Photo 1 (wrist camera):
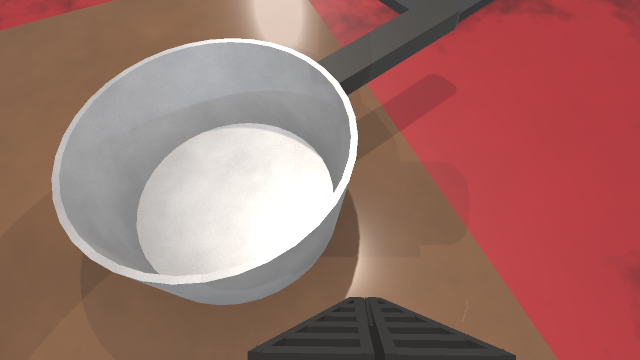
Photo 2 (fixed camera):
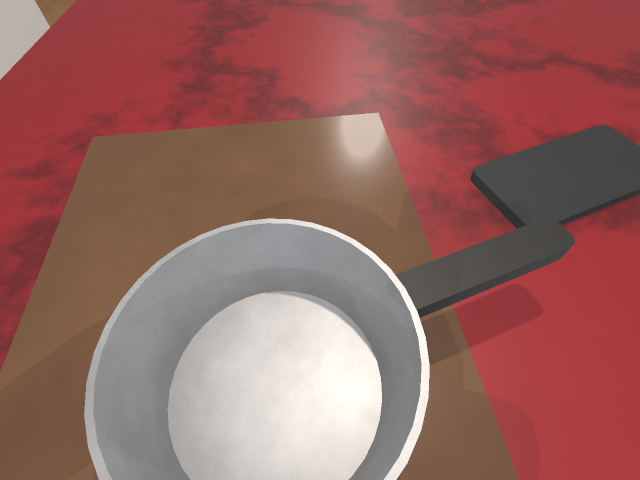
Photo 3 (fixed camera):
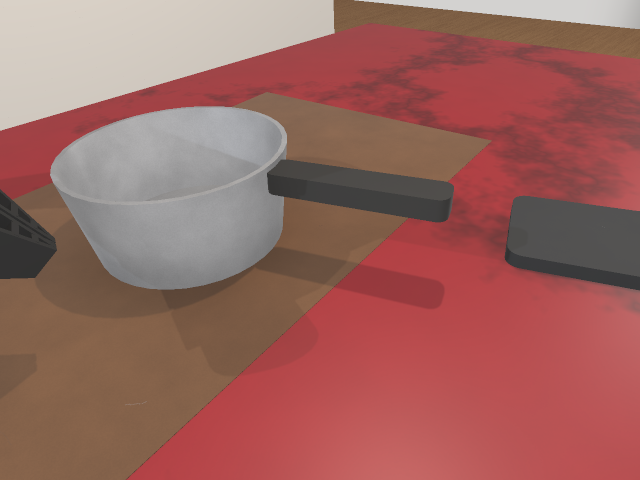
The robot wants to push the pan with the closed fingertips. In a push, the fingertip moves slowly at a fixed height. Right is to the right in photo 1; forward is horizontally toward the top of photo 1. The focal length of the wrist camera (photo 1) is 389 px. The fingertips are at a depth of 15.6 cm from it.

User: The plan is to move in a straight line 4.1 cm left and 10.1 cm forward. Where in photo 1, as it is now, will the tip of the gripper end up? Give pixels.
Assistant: (278, 127)

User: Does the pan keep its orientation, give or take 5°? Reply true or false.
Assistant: false

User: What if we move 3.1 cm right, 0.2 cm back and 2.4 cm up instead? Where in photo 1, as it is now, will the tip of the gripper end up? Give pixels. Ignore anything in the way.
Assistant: (458, 308)

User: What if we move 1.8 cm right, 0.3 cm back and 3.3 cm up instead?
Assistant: (426, 303)

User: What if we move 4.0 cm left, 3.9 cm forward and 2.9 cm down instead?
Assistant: (280, 254)

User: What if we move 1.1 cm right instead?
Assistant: (393, 318)
